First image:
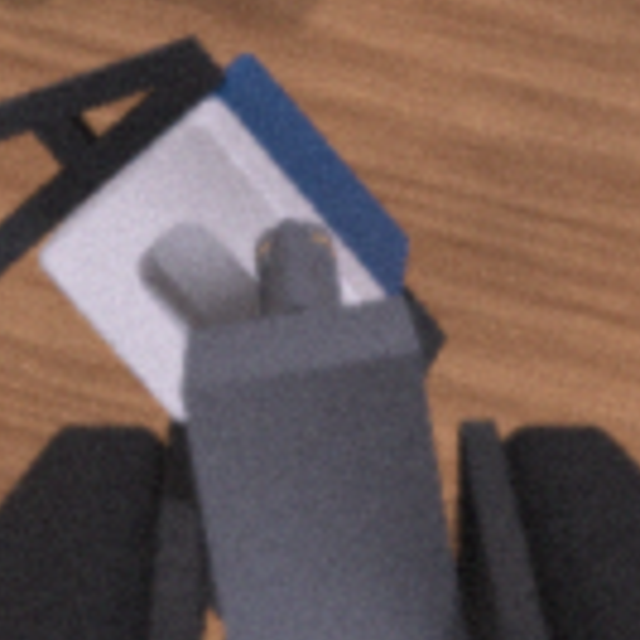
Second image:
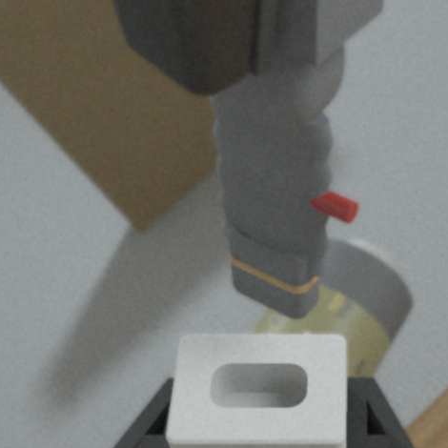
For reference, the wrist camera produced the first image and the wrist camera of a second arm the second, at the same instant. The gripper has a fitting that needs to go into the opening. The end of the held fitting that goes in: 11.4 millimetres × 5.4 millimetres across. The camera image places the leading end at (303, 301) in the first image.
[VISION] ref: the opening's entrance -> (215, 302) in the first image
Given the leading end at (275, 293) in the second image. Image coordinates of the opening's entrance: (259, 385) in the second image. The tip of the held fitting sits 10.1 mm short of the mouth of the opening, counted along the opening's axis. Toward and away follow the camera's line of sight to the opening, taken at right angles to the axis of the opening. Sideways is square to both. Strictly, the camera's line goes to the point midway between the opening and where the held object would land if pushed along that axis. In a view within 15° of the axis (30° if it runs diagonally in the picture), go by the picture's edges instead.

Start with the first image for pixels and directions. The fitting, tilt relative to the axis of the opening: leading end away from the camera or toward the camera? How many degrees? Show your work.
Leading end at (303, 301)
30 mm back along its center line: (317, 430)
If it were straight, that would be at (259, 439)
The difference has a component of 29.1 px toward the camera
At about 16.84 px/mm, that's 29.1 / 16.84 = 1.7 mm
Its rear end leans asin(1.7 / 30) = 3° that way, so its leading end points away from the camera
=> 3 degrees away
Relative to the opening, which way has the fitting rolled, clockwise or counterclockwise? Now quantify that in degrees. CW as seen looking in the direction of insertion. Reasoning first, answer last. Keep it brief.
Across its leading end, its midline runs from (267, 307) to (339, 295)
Matched to the opening, that would run from (275, 324) to (331, 277)
So it's rolled about 31° clockwise
=> 31 degrees clockwise
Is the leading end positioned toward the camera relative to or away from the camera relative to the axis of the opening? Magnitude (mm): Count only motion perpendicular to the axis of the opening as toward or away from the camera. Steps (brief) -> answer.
The first image: leading end at (303, 301), opening at (215, 302)
The second image: leading end at (275, 293), opening at (259, 385)
Let g be the gap along the axis, d the offset away from the first image's camera, and s the offset to the right in the first image
s ≈ 5.9 mm
In the first image it looks -2.7 mm out along the axis: 0.29 g + 0.96 d - 0.06 s = -2.7
In the second image it looks 11.2 mm out along the axis: 0.54 g - 0.81 d + 0.23 s = 11.2
Solving: g = 10.0 mm, d = -5.5 mm
=> 5.5 mm toward
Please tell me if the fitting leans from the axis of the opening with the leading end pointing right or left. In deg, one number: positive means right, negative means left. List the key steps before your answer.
Leading end at (303, 301)
30 mm back along its center line: (317, 430)
If it were straight, that would be at (259, 439)
The difference has a component of 50.6 px right
At about 17.7 px/mm, that's 50.6 / 17.7 = 2.9 mm
Its rear end leans asin(2.9 / 30) = 6° that way, so its leading end points left
=> -6
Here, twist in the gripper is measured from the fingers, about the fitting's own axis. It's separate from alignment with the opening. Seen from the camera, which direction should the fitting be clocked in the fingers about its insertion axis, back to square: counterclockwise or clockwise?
clockwise
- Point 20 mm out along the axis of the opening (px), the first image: (178, 382)
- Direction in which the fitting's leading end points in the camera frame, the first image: [-0.01, -0.24, 0.97]
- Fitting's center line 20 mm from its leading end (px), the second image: (271, 168)
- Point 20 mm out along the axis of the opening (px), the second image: (241, 292)
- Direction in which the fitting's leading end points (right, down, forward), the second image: [-0.06, 0.64, 0.77]
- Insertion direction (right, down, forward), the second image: [0.00, 0.56, 0.83]
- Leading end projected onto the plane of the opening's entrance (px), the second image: (281, 338)
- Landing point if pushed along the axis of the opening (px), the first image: (314, 265)
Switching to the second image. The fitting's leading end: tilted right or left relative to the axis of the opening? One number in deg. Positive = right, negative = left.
-4
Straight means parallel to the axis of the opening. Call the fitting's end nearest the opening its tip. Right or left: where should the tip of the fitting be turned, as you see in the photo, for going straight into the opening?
right
